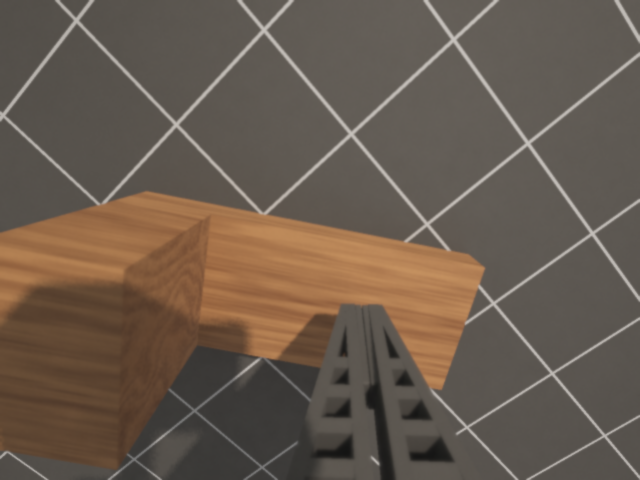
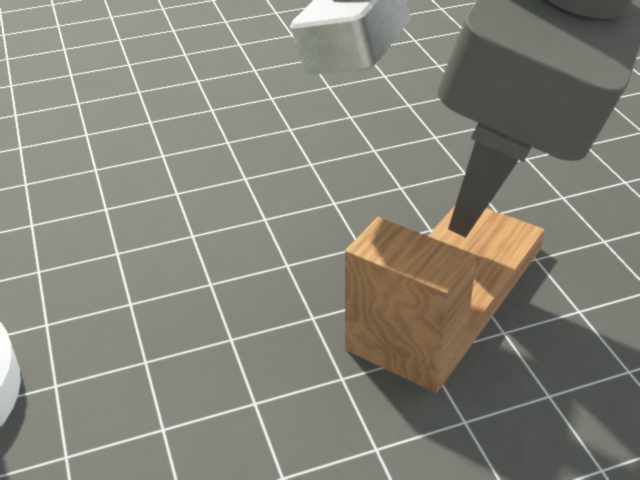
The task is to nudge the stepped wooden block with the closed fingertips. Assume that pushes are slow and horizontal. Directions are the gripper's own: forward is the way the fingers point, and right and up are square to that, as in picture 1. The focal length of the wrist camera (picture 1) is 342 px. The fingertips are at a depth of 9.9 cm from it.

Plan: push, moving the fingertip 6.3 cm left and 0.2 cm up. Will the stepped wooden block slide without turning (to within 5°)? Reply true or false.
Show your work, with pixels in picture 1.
The push goes from [360, 316] to [143, 306].
In picture 1, it goes mostly left.
The center of mass is at [229, 299]. Projected to the push's height, it's at [222, 310].
The push's line passes through the center of mass.
Pushing left, through the center of mass, slides it with almost no turn.
Answer: true
